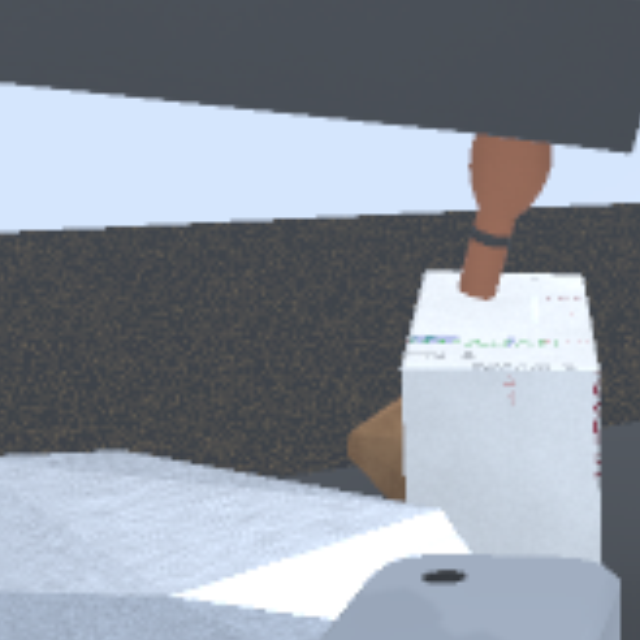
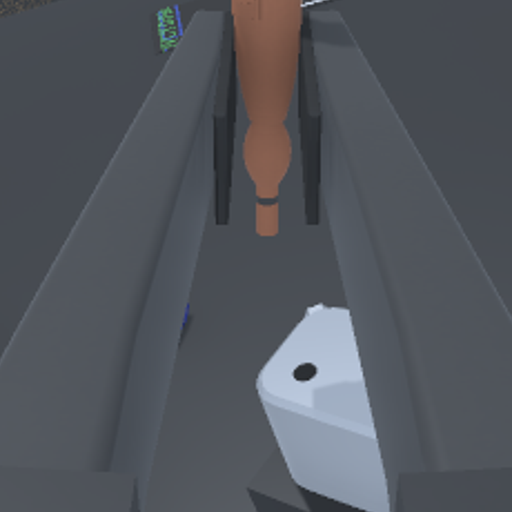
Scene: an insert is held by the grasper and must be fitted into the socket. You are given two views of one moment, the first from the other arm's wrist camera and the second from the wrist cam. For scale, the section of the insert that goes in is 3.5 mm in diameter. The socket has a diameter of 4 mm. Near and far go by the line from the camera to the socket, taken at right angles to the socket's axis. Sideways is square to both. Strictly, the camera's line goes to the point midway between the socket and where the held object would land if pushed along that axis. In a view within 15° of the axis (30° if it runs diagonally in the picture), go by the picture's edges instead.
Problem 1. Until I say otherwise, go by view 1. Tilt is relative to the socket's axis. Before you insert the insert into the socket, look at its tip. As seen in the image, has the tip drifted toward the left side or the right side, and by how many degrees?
The left side, 14 degrees

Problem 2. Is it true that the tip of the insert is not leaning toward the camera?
Yes

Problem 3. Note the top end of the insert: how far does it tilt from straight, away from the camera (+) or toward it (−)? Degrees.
-10°

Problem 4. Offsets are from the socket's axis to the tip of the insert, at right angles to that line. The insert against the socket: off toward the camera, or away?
away

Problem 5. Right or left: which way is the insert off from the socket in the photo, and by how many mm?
Right, 3.8 mm

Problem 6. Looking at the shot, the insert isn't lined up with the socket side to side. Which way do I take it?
Left
